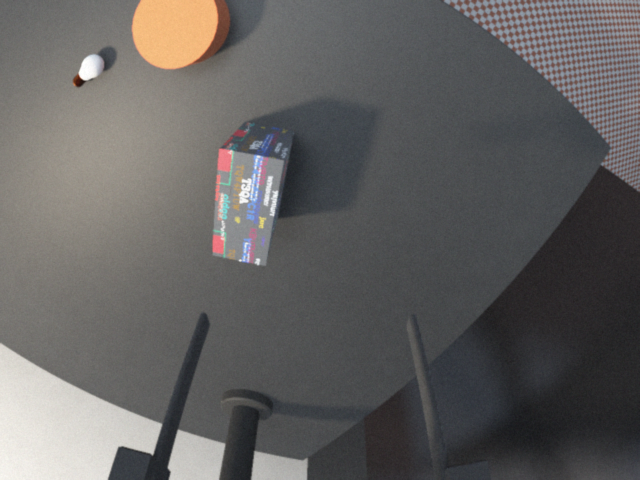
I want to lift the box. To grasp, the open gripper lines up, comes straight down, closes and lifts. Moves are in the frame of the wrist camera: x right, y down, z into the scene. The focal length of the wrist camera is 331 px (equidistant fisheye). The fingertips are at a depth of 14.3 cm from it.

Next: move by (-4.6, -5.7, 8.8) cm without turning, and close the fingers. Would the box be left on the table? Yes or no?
Yes

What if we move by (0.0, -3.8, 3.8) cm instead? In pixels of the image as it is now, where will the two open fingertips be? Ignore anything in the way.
(229, 237) and (391, 236)

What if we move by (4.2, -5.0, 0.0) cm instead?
(297, 210) and (491, 212)

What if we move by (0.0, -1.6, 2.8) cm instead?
(224, 278) and (395, 278)

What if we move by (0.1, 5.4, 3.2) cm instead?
(233, 393) and (389, 396)

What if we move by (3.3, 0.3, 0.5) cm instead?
(280, 324) and (468, 319)

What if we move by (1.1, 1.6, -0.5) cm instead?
(230, 356) and (432, 356)
